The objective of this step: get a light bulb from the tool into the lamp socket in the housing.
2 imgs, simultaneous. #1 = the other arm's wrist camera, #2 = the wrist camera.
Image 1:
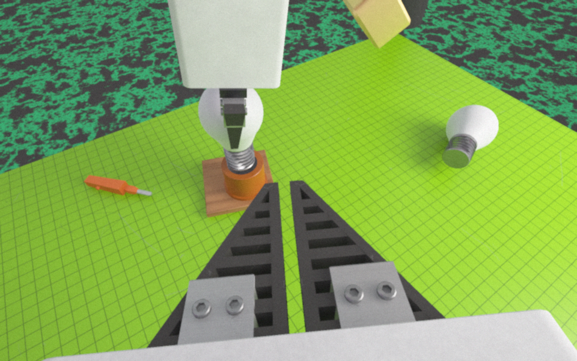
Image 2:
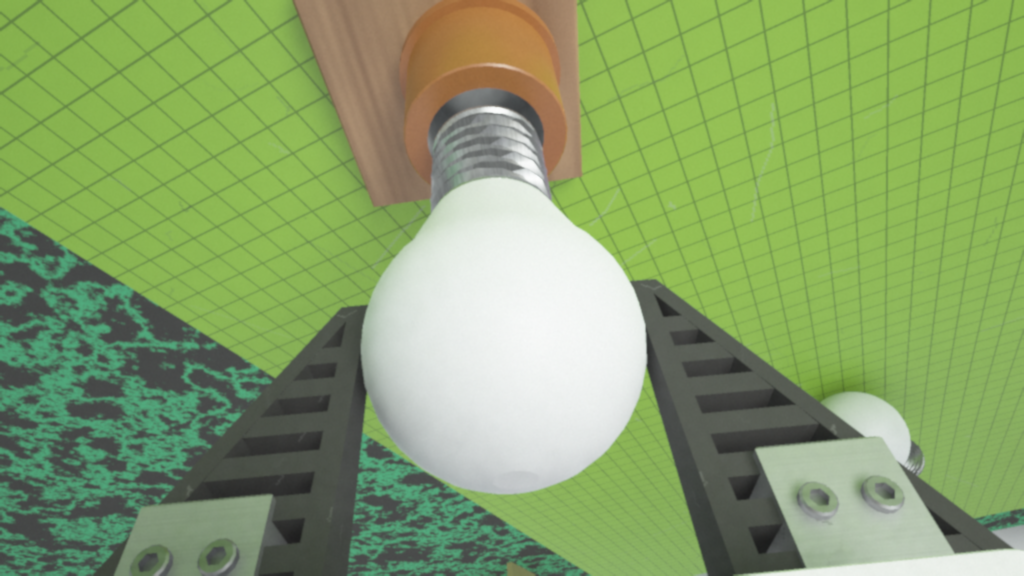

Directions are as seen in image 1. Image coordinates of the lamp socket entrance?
(242, 162)
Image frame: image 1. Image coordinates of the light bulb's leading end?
(241, 160)
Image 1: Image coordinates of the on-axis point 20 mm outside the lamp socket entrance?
(239, 147)
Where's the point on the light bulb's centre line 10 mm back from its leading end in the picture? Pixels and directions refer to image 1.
(239, 153)
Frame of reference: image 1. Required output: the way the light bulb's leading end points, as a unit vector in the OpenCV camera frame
[0.00, 0.61, 0.79]
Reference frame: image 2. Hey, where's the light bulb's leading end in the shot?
(486, 150)
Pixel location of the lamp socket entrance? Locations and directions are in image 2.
(486, 141)
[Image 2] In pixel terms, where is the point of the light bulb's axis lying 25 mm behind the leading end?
(493, 224)
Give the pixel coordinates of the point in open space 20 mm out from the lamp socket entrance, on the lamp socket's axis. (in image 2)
(491, 196)
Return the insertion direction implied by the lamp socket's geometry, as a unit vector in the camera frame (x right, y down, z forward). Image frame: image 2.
[-0.08, -0.76, 0.65]
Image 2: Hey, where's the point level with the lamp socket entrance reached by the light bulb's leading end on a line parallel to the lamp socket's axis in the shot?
(486, 143)
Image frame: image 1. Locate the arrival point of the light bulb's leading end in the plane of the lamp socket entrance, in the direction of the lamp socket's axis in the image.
(241, 162)
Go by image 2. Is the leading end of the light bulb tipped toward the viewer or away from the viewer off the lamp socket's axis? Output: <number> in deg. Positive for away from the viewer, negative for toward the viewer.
0
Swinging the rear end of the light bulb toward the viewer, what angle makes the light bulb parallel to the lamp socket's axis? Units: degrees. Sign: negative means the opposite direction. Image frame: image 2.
0
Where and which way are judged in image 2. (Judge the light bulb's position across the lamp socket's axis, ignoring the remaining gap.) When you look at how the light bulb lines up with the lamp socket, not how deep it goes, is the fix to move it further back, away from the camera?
No
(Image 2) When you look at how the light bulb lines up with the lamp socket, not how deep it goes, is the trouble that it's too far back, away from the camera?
Yes
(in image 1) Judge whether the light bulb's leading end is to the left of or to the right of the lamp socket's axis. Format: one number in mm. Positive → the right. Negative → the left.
-0.7
